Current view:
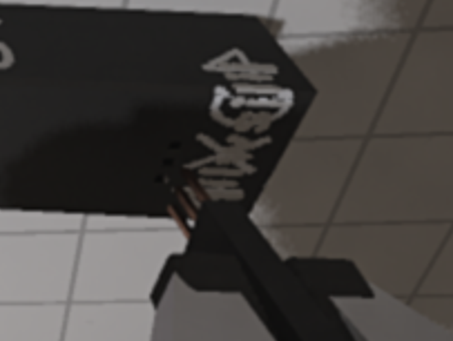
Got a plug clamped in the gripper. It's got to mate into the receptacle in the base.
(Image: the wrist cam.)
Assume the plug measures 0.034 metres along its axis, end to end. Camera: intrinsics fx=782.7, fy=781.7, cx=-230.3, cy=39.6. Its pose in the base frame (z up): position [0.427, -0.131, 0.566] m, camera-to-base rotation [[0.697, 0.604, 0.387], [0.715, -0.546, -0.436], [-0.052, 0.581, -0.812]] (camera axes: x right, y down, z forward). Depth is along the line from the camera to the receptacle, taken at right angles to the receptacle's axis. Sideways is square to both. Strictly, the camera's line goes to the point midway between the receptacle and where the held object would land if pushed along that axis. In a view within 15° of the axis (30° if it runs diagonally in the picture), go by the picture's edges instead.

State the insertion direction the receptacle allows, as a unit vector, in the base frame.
[0.00, 0.00, -1.00]

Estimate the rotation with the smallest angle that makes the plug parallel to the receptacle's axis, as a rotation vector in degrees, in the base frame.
[6, 1, 0]

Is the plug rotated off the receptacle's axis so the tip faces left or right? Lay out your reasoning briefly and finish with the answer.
Tip at (178, 188)
20 mm back along its center line: (251, 296)
If it were straight, that would be at (237, 306)
The difference has a component of 17.3 px right
At about 8.78 px/mm, that's 17.3 / 8.78 = 2.0 mm
Its rear end leans asin(2.0 / 20) = 6° that way, so its tip points left
Final answer: Left

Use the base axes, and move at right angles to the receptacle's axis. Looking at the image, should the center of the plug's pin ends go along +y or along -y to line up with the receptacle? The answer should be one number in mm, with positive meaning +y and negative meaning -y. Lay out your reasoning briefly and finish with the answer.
Move right ≈ 0.4 mm, along [0.19, 0.98, 0.00]
Move farther from the camera ≈ -0.7 mm, along [0.98, -0.19, 0.00]
y: 0.4 × 0.98 + -0.7 × -0.19 = 0.5 mm
Final answer: 0.5

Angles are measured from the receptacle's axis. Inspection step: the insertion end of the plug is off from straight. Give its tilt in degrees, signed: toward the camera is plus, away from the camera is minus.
-3°

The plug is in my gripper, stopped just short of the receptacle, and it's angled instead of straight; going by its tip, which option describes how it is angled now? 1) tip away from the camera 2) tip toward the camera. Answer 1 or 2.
1

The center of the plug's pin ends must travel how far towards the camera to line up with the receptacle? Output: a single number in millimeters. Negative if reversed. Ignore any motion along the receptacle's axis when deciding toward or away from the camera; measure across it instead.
0.7

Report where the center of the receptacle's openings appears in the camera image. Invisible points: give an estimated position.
(168, 163)

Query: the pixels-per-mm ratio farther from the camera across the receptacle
4.7

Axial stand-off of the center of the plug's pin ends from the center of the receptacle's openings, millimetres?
4.4 mm

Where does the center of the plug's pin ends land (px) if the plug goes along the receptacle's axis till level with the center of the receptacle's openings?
(167, 167)

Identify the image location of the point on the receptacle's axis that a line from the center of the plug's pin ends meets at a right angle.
(179, 185)
